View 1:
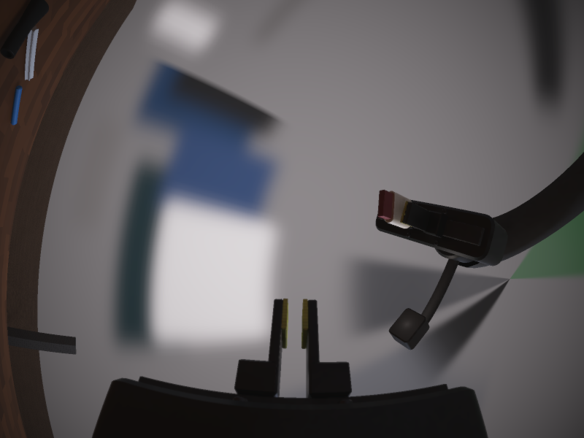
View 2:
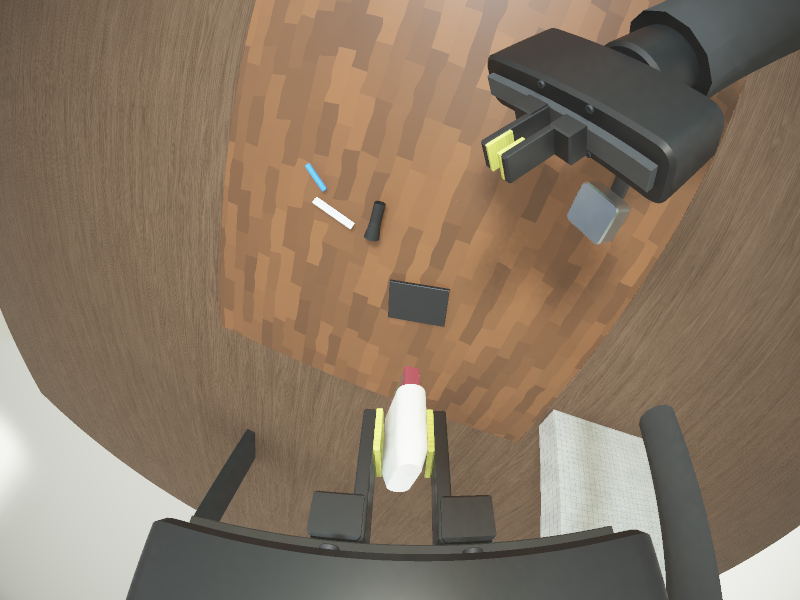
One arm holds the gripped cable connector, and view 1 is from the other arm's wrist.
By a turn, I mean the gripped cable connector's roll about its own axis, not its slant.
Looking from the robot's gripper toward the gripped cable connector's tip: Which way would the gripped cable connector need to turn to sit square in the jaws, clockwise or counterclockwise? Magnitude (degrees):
counterclockwise, 16°
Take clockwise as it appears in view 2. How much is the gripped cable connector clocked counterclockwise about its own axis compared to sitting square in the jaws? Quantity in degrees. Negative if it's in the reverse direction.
-16
